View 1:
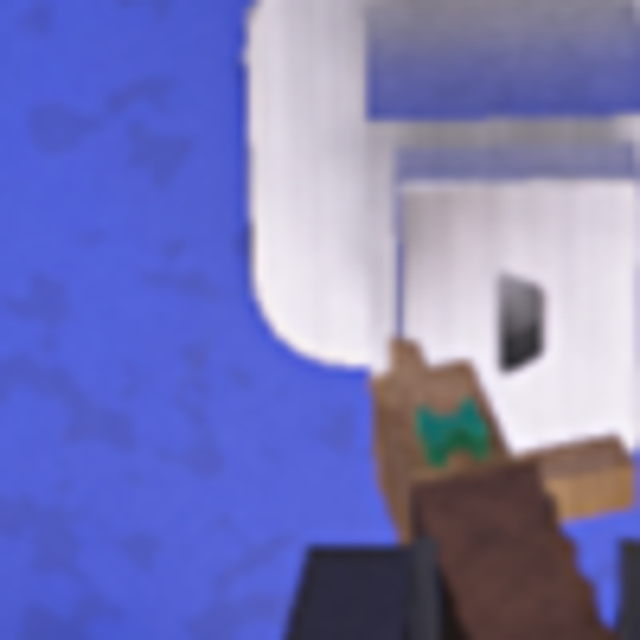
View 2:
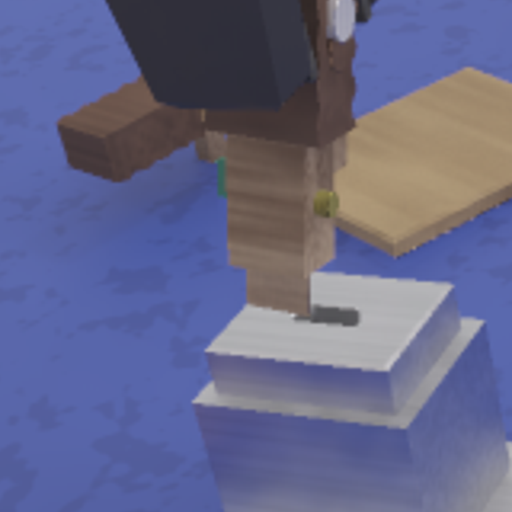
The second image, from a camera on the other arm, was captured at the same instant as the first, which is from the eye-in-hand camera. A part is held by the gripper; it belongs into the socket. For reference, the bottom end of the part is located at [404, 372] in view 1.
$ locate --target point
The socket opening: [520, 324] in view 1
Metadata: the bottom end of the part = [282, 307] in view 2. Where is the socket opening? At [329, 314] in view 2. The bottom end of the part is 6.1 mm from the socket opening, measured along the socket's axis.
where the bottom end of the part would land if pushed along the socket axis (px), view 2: [294, 356]
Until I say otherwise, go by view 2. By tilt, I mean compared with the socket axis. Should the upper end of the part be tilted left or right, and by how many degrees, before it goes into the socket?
Left, 12 degrees
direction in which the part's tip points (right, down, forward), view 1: [-0.27, -0.47, 0.84]
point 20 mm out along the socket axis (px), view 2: [290, 148]
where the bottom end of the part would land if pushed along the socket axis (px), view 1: [402, 327]
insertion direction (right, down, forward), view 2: [0.13, 0.80, 0.58]
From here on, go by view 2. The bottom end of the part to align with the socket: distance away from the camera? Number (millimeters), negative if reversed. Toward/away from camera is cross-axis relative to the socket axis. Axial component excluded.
+7
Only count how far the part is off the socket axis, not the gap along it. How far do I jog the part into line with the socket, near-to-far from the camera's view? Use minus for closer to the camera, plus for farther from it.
+7 mm
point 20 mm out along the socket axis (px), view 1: [537, 482]
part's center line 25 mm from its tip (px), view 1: [502, 616]
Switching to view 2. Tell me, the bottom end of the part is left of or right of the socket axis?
left
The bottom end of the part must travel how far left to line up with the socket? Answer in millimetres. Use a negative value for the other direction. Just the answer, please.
-5
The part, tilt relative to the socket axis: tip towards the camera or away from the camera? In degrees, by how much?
towards, 7°
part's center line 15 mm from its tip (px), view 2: [280, 166]
